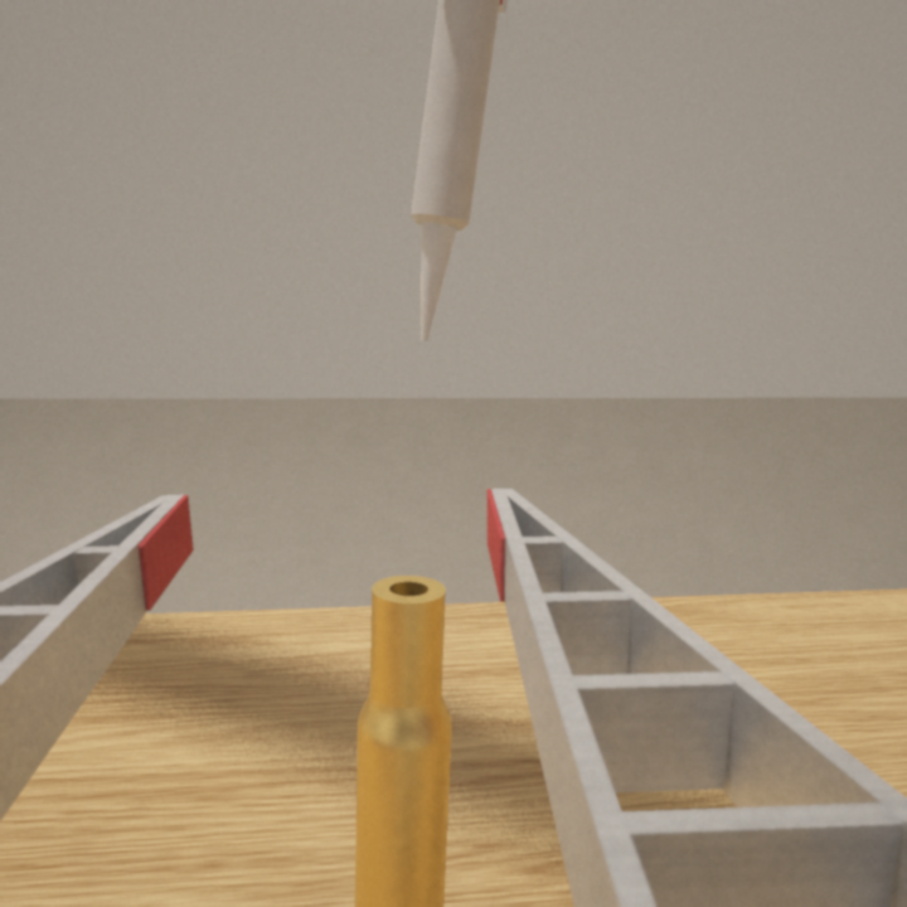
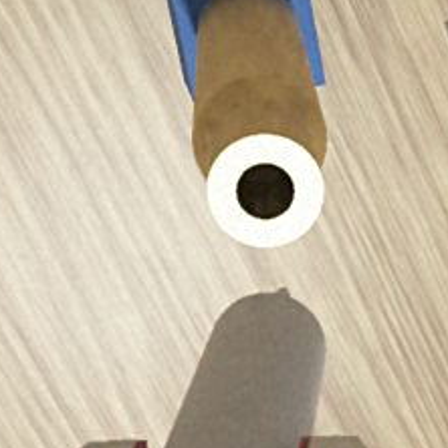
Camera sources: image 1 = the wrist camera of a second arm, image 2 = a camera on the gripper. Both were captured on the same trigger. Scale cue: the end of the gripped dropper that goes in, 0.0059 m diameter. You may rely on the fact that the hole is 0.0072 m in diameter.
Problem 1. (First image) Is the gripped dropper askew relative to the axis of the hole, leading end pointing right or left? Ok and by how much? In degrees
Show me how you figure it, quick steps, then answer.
Leading end at (423, 340)
50 mm back along its center line: (465, 27)
If it were straight, that would be at (434, 15)
The difference has a component of 32.6 px right
At about 6.36 px/mm, that's 32.6 / 6.36 = 5.1 mm
Its rear end leans asin(5.1 / 50) = 6° that way, so its leading end points left
Answer: left, 6°
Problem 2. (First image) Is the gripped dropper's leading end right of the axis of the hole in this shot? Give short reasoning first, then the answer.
Leading end at (423, 340), hole at (408, 588)
Gap along the axis ≈ 44.7 mm
Pushed straight in, it lands at (415, 591)
Its miss has a component of 7.1 px right
Scale that way ≈ 5.54 px/mm
Offset = 7.1 / 5.54 = 1.3 mm
Answer: yes
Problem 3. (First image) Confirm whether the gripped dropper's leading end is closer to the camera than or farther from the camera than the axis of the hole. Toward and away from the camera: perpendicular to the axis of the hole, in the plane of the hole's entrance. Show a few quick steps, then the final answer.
The first image: leading end at (423, 340), hole at (408, 588)
The second image: leading end at (283, 293), hole at (265, 191)
Let g be the gap along the axis, d the offset away from the first image's camera, and s the offset to the right in the first image
s ≈ 1.3 mm
In the first image it looks 41.1 mm out along the axis: 0.93 g + 0.37 d = 41.1
In the second image it looks 0.7 mm across the axis (right is positive): -0.96 d - 0.26 s = 0.7
Solving: g = 44.6 mm, d = -1.1 mm
Answer: closer
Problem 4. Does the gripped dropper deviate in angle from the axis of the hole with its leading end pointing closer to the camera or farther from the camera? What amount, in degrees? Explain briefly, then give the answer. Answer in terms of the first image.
If it were straight, the gripped dropper would be seen about 86° from end-on
It's seen about 90° from end-on
Its rear end leans 90 - 86 = 4° farther from the camera, so its leading end points closer to the camera
Answer: closer, 4°
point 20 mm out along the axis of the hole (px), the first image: (412, 481)
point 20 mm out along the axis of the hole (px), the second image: (270, 237)
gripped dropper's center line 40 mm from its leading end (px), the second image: (247, 420)
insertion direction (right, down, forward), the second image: [-0.14, -0.33, 0.93]
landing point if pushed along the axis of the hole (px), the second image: (269, 178)
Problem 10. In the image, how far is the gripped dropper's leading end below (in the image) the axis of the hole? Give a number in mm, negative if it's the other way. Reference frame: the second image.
-1.6
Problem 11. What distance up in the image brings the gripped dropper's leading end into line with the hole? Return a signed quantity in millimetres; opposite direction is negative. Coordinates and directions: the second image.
-1.6
